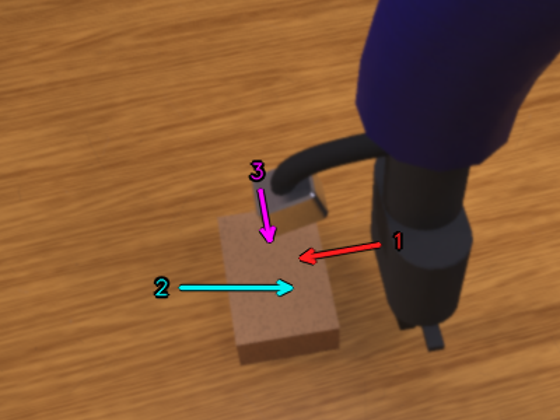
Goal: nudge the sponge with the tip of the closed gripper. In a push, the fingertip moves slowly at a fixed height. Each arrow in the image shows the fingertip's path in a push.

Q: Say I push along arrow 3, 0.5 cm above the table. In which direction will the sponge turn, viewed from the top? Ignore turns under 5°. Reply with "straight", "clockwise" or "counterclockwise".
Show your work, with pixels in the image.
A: The push goes from (260, 190) to (269, 240).
In the image, it goes mostly down.
The center of mass is at (277, 282). Projected to the push's height, it's at (278, 289).
The push's line passes through the center of mass.
Pushing down, through the center of mass, slides it with almost no turn.
Answer: straight
